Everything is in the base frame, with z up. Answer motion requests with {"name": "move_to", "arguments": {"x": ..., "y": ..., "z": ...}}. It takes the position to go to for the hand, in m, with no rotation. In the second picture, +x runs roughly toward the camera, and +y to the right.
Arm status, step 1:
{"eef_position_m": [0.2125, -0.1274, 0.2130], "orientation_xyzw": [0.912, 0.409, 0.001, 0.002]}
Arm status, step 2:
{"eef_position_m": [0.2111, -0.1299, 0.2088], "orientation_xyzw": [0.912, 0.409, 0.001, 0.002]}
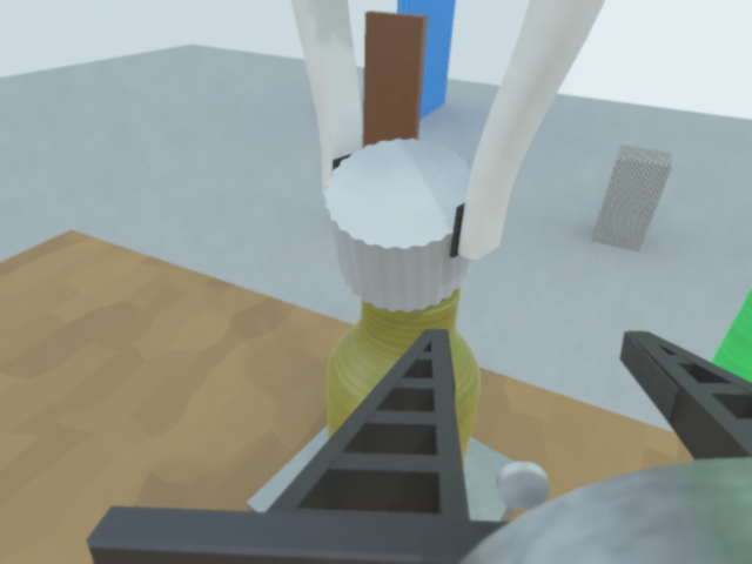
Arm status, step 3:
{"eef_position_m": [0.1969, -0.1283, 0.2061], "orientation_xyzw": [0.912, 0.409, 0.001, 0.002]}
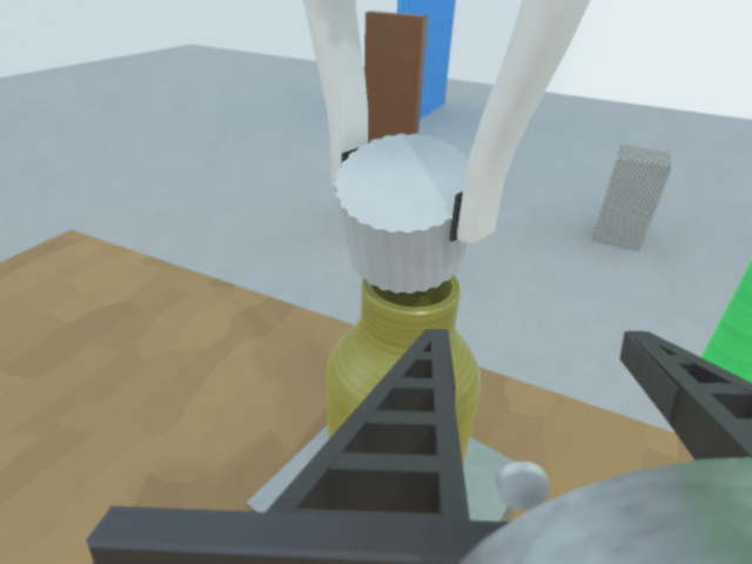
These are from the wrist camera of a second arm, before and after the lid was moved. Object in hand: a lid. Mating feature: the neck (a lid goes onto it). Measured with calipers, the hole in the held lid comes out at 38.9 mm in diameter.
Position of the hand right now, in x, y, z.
[0.1969, -0.1283, 0.2061]

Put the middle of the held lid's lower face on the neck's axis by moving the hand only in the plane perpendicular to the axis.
{"name": "move_to", "arguments": {"x": 0.1997, "y": -0.1256, "z": 0.2061}}

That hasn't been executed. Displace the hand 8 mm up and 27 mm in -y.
{"name": "move_to", "arguments": {"x": 0.1969, "y": -0.1553, "z": 0.2141}}
